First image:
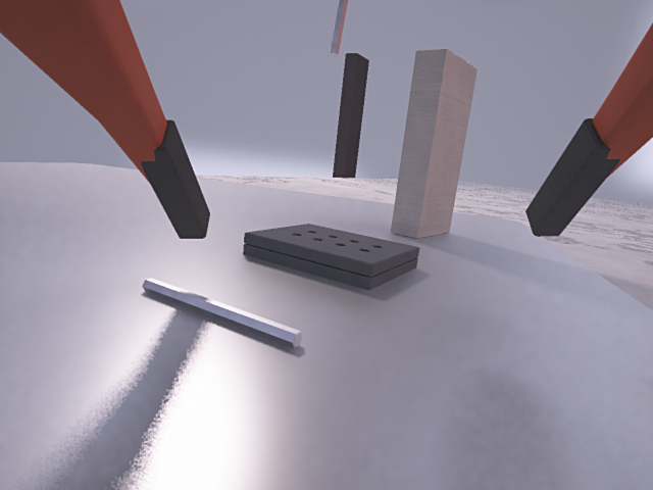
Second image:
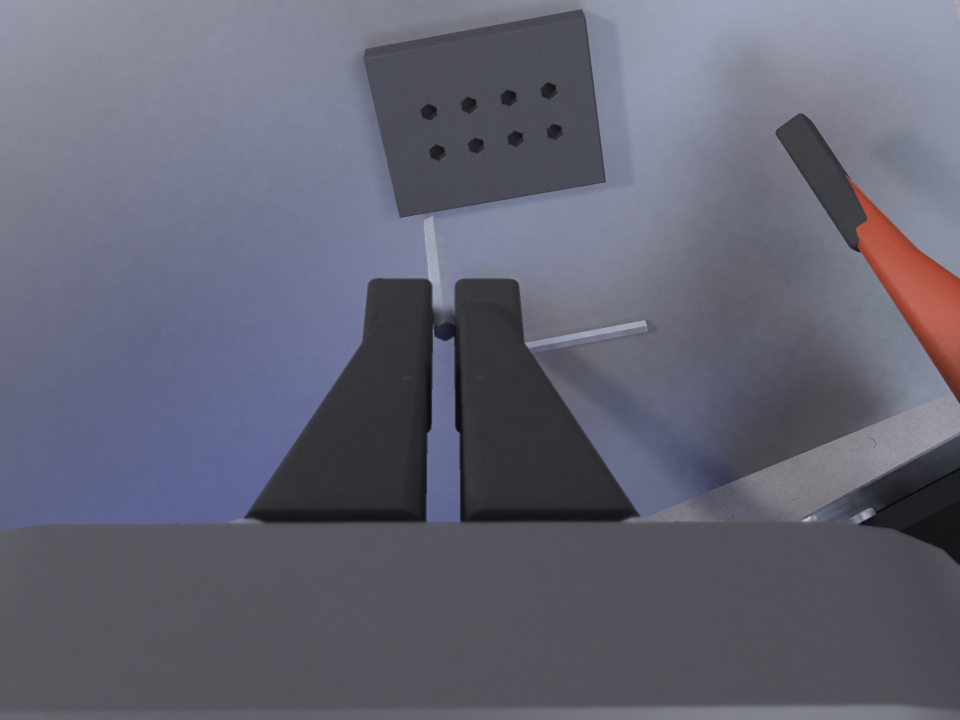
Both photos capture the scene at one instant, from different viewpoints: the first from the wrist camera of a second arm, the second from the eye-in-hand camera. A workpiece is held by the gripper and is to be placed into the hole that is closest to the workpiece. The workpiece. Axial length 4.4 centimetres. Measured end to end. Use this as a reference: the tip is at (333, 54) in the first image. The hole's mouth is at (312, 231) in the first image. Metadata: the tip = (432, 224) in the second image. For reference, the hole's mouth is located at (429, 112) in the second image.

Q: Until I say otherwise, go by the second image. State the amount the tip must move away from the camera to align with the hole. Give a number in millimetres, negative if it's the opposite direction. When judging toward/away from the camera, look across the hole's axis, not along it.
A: +0.3
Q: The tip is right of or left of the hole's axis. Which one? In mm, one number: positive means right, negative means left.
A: +1.2
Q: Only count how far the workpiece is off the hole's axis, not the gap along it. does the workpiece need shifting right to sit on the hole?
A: no
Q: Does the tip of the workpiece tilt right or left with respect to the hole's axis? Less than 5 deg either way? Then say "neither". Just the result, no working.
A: neither
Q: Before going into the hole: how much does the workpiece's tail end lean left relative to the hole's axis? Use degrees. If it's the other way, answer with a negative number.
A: -3
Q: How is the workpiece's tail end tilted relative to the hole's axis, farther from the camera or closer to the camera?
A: closer
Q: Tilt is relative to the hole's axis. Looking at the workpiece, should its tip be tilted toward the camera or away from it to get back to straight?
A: toward
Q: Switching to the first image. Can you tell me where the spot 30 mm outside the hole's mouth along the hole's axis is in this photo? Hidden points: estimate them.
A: (320, 149)
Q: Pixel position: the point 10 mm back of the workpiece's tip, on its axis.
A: (339, 22)
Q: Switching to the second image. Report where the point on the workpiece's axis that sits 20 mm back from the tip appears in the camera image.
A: (437, 267)
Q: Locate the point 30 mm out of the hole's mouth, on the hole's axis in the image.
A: (427, 161)
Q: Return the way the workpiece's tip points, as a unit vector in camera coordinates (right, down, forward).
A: [-0.07, -0.45, 0.89]
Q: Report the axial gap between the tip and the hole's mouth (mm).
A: 61.4
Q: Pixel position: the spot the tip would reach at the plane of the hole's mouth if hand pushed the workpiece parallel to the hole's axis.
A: (435, 111)
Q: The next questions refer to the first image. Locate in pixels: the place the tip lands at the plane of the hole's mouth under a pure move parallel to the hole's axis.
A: (315, 232)
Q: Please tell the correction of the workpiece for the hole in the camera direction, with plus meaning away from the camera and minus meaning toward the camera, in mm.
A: +0.6 mm
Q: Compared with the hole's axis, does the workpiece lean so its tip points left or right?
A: left
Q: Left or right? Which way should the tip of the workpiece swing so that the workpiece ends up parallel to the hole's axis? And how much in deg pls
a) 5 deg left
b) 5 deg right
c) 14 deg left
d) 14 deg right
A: b
